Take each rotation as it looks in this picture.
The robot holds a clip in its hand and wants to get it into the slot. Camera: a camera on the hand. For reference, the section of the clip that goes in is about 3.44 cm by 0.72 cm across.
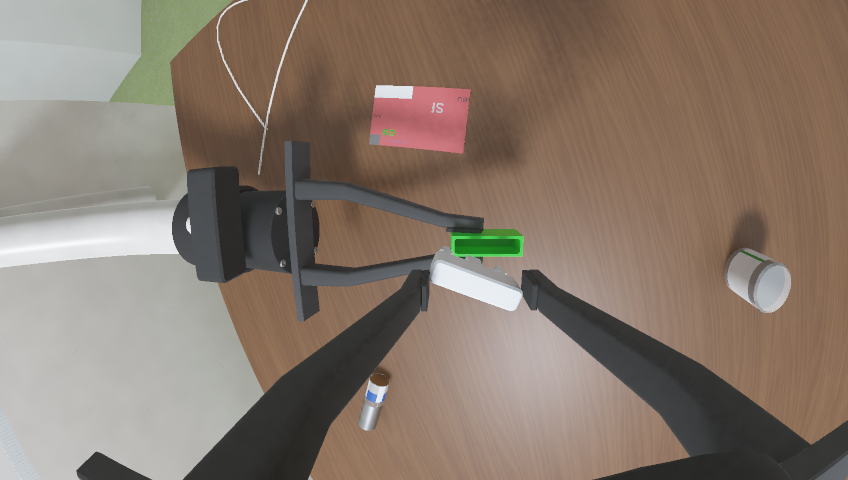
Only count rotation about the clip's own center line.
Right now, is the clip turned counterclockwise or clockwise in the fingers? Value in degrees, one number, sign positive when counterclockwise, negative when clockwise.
-21
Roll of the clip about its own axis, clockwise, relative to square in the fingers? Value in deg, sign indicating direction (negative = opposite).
21
